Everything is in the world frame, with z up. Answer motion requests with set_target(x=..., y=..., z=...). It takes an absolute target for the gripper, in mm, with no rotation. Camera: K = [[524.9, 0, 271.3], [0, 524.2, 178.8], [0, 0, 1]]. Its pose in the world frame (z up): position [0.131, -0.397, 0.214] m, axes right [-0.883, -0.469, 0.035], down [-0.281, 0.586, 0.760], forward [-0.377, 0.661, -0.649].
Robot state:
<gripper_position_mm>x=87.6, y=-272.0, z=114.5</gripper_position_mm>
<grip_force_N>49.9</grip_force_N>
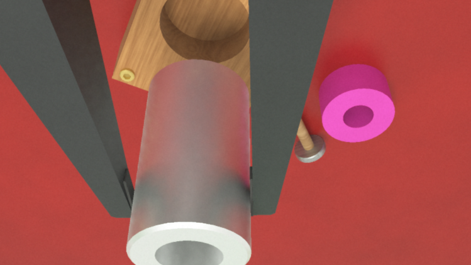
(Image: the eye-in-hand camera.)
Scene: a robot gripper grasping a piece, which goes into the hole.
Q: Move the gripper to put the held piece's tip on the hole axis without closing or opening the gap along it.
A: set_target(x=87.0, y=-270.8, z=114.5)
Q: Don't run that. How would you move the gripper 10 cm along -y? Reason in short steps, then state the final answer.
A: Now at x=87.6, y=-272.0, z=114.5
Move by x=0.0, y=-100.0, z=0.0
x: 87.6 + 0.0 = 87.6
y: -272.0 - 100.0 = -372.0
z: 114.5 + 0.0 = 114.5
So: set_target(x=87.6, y=-372.0, z=114.5)
